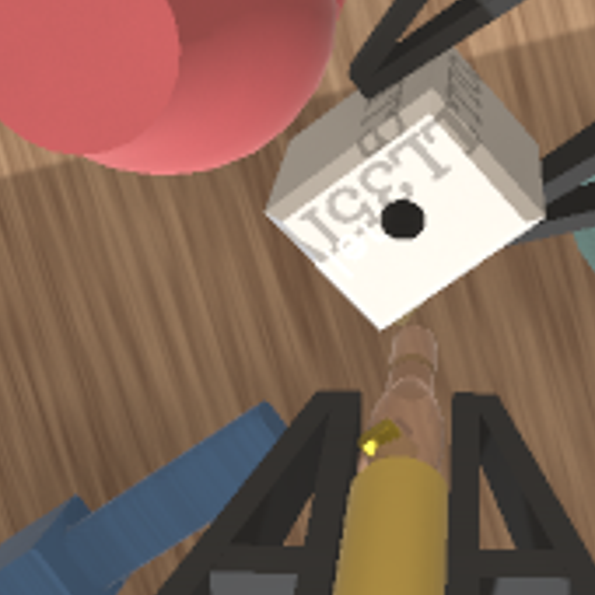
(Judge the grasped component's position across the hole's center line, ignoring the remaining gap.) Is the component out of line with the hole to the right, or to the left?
right

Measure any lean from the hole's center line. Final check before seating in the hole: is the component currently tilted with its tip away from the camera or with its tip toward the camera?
It is tilted with its tip 2° away from the camera.

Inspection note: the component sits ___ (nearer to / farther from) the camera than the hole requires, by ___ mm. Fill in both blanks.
Farther from, 2.1 mm
